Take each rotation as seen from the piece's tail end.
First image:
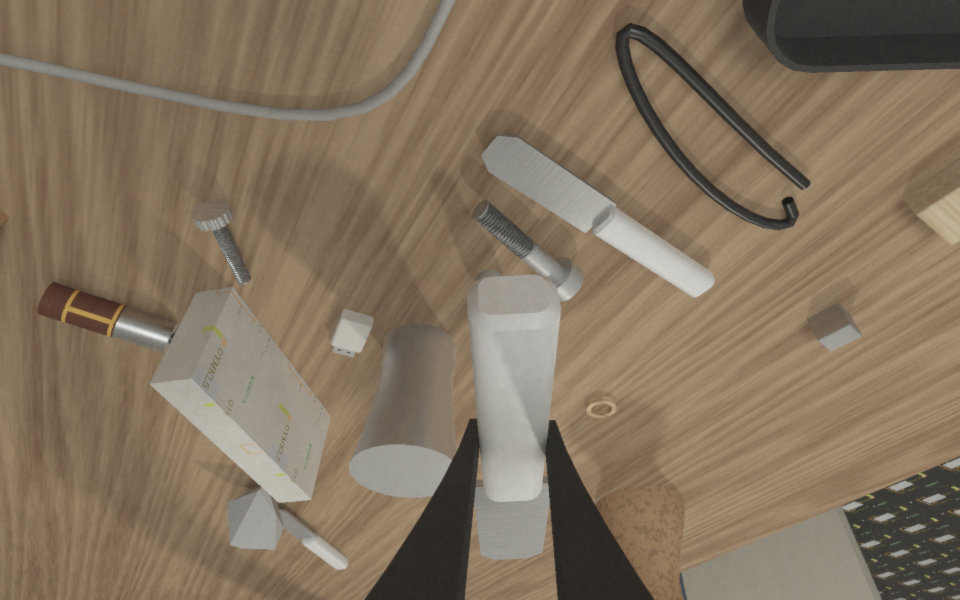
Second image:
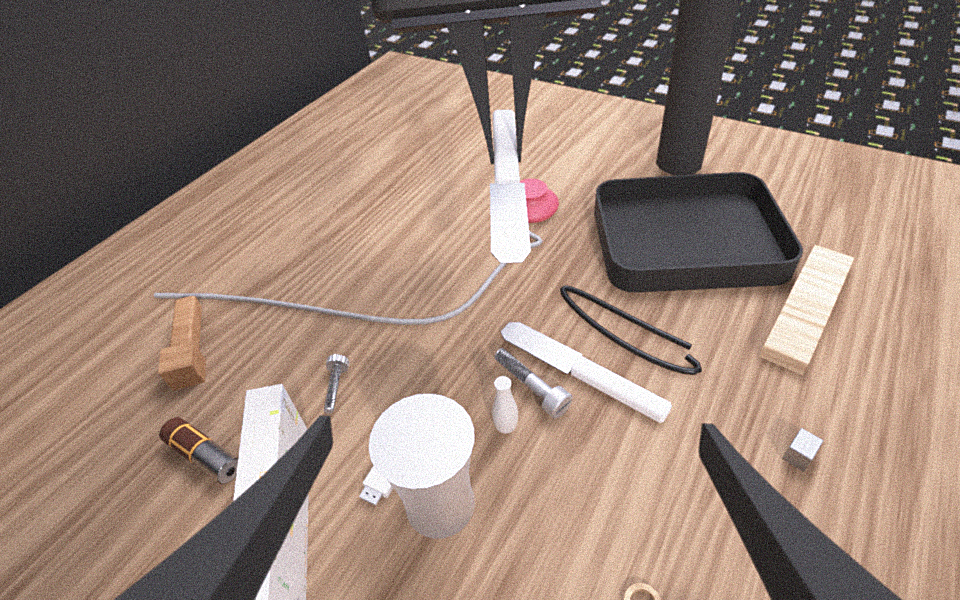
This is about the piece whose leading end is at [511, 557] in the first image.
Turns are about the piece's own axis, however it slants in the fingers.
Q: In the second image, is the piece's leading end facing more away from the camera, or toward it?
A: Toward
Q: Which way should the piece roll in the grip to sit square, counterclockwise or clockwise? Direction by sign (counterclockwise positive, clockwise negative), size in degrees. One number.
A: -5
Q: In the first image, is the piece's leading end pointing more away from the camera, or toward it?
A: Away
